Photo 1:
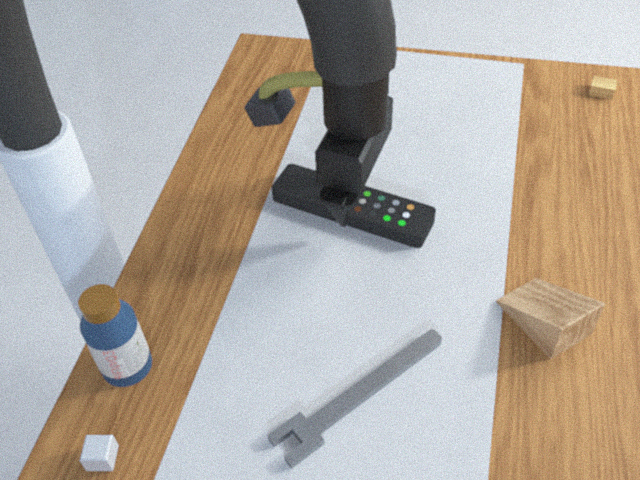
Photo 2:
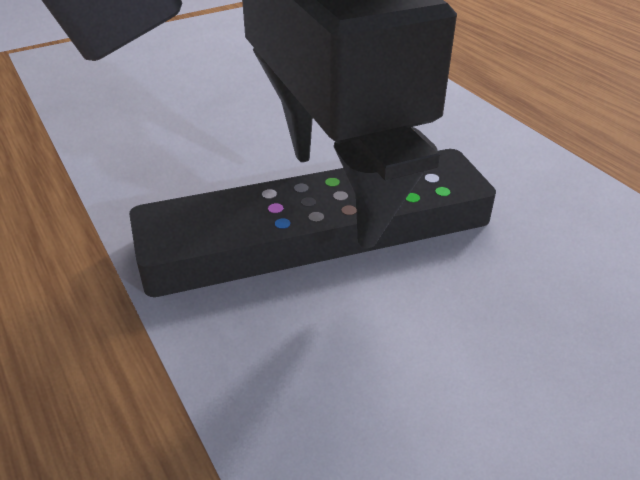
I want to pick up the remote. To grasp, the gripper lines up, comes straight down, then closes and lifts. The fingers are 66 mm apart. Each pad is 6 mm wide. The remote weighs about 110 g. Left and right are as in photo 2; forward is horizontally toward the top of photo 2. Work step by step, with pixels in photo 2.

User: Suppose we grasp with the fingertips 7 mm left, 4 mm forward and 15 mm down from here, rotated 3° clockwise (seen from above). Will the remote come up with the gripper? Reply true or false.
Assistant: Open fingertips: (295, 181) and (342, 260)
Their height above the table: 7 mm
Way in: clear.
The fingers overlap it by 11 mm from their tips.
Width at the pads: 44 mm
Once gripped, the pads press on it head-on.
Weight: about 110 g
Center of mass: (316, 215), 0 mm horizontally from the middle of where it's gripped
The pads can hold that.
Answer: true
